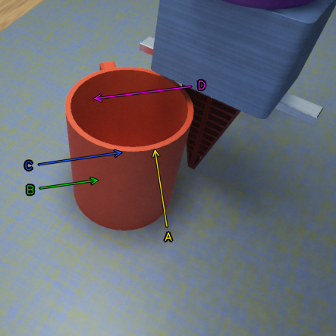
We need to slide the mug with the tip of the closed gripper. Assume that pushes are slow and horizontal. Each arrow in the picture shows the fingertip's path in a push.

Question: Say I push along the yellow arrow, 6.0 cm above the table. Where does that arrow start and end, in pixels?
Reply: From (166, 226) to (155, 150)

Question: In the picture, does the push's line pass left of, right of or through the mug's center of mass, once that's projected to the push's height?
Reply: Right of it

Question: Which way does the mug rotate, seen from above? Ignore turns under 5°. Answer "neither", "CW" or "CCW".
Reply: CCW
